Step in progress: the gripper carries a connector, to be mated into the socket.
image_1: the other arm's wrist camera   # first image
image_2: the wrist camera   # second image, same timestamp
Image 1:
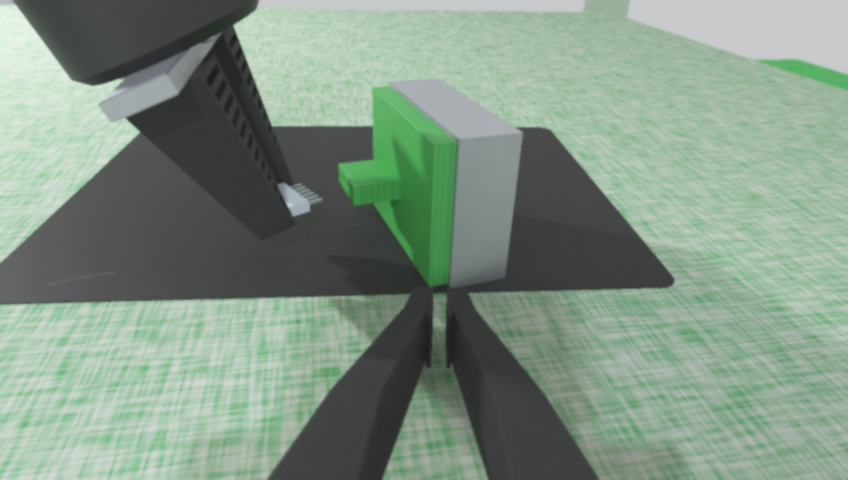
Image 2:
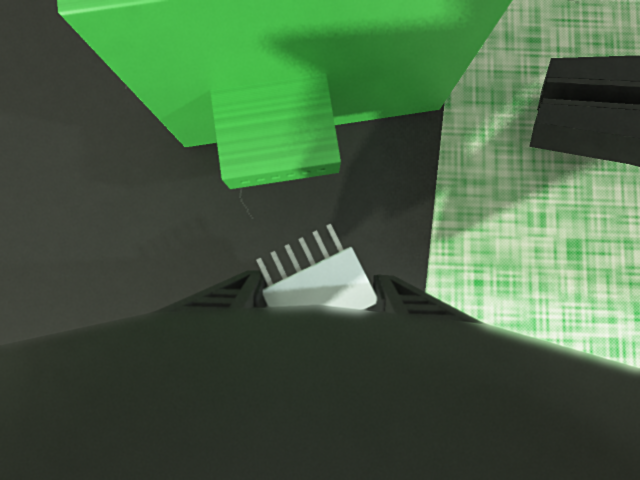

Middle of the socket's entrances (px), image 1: (345, 184)
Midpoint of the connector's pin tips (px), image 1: (311, 192)
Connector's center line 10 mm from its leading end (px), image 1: (289, 198)
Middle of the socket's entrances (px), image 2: (283, 176)
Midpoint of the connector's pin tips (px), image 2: (293, 241)
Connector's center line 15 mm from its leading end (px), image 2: (322, 302)
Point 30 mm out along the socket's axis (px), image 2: (302, 308)
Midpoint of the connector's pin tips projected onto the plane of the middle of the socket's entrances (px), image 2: (284, 177)
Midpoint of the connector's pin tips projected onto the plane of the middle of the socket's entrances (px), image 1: (346, 187)
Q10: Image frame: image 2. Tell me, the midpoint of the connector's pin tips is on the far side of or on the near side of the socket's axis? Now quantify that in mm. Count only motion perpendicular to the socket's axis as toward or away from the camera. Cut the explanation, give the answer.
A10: Far side, 1.7 mm
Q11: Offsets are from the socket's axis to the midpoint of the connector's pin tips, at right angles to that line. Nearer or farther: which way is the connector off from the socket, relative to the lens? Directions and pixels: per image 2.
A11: Farther
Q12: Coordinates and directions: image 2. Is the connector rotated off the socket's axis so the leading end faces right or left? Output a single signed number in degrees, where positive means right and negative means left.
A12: -17
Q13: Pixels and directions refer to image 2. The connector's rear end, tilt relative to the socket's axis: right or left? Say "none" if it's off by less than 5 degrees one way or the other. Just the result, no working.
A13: Right
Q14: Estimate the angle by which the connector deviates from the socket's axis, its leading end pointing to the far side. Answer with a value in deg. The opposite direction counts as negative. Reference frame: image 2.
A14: -1
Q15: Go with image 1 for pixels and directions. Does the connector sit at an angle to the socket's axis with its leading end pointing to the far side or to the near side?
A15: Far side
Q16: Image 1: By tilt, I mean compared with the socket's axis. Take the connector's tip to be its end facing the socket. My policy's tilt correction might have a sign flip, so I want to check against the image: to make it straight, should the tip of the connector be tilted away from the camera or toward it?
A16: The tip should be tilted toward the camera.
